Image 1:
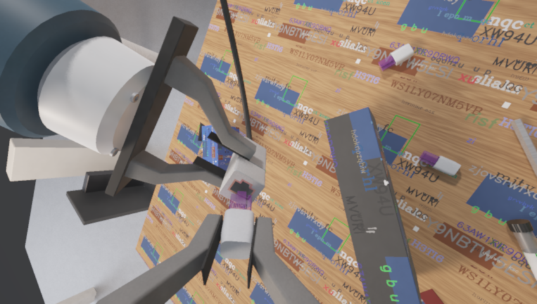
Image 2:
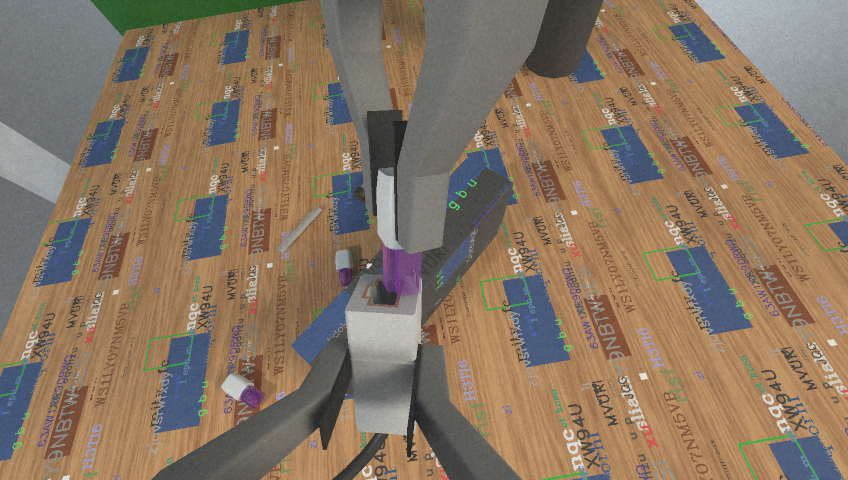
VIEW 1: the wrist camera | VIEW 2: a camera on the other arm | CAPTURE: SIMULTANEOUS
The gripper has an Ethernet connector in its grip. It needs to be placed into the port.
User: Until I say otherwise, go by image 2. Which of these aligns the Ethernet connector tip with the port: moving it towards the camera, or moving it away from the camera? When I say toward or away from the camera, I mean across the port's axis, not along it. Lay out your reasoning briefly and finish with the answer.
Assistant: Image 2: tip at (403, 286), port at (386, 292)
Image 1: tip at (241, 198), port at (241, 189)
Let g be the gap along the axis, d the offset away from image 2's camera, and s the offset to the right in image 2
s ≈ 5.2 mm
In image 2 it looks 1.6 mm out along the axis: 0.83 g + 0.56 d - 0.02 s = 1.6
In image 1 it looks 0.7 mm across the axis (right is positive): 0.98 d - 0.2 s = 0.7
Solving: g = 0.9 mm, d = 1.8 mm
Answer: towards

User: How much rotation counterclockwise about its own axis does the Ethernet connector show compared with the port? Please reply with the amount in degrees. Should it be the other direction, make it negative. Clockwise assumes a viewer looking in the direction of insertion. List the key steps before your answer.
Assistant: Across its tip, its midline runs from (389, 288) to (417, 283)
Matched to the port, that would run from (389, 285) to (418, 286)
So it's rolled about 24° counterclockwise
Answer: 24
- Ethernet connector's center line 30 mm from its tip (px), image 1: (236, 242)
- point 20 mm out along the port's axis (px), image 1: (236, 214)
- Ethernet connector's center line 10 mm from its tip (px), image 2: (403, 255)
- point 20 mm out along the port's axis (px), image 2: (384, 229)
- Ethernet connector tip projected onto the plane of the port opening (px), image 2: (403, 288)
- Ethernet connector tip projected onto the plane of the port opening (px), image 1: (241, 197)
